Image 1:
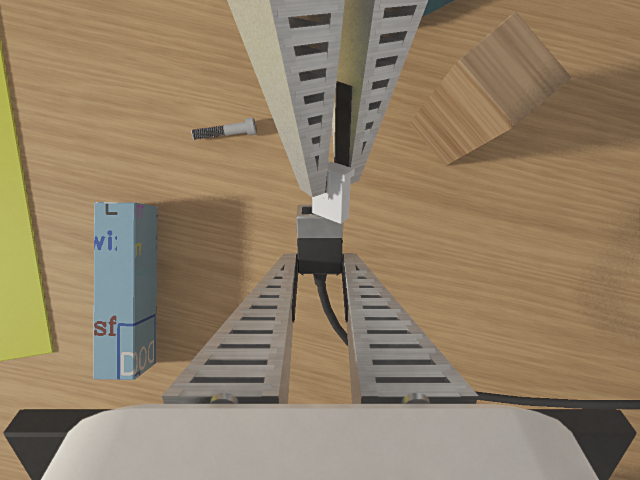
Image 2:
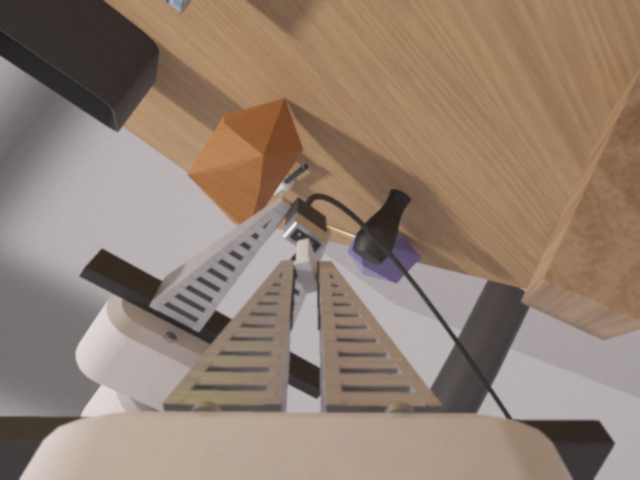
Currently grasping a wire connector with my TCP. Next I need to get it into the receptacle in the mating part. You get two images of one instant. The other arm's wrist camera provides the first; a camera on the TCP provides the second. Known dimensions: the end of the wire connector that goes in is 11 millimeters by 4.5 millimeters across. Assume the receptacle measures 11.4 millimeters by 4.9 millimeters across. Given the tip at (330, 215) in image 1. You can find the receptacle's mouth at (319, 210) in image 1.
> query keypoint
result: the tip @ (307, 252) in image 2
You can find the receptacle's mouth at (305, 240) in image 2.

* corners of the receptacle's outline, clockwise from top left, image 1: (302, 206), (337, 206), (338, 214), (301, 214)
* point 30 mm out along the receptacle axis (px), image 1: (319, 116)
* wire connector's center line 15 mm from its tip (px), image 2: (307, 275)
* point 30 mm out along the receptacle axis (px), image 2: (304, 290)
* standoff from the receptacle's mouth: 0.1 mm
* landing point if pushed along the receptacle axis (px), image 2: (307, 251)
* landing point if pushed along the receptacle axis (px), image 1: (330, 216)
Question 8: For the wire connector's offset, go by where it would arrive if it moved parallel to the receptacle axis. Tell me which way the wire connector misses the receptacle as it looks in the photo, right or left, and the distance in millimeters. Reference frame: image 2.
Right, 0.7 millimeters
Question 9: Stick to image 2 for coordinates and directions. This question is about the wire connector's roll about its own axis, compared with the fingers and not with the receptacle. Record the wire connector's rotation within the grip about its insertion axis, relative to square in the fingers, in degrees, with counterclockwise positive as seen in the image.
+18°
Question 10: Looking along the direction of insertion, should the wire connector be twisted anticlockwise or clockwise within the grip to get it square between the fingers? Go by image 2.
clockwise
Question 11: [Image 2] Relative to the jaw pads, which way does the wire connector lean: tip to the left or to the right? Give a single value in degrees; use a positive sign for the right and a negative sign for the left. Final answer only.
0
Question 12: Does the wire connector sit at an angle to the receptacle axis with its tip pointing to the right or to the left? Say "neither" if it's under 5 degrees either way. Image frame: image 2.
neither
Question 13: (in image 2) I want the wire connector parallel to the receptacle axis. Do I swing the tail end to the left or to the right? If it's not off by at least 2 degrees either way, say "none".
none
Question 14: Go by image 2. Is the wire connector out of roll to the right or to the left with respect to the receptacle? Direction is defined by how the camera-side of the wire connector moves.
right
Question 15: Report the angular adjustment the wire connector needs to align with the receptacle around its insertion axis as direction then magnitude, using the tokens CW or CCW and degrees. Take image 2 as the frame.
CCW 36
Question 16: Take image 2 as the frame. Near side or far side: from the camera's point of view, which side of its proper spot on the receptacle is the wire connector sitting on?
Far side
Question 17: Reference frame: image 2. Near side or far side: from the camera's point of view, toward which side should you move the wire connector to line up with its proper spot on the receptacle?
Near side
